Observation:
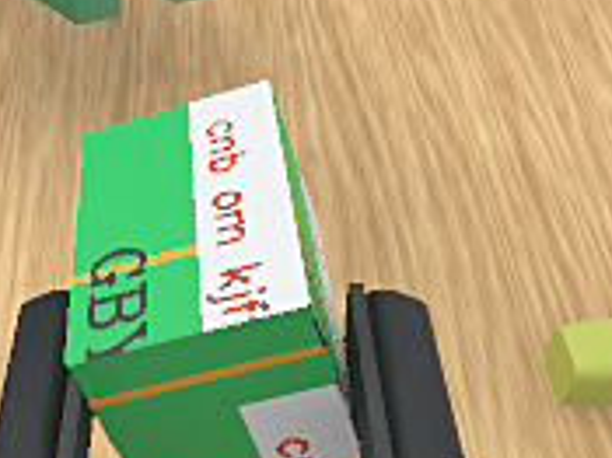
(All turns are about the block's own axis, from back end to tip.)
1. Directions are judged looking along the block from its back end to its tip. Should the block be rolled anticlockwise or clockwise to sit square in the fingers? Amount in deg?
17° clockwise
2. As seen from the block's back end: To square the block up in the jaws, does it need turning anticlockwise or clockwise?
Clockwise
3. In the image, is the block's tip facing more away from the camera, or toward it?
Away
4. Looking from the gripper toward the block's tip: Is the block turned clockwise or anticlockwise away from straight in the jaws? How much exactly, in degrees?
17° anticlockwise
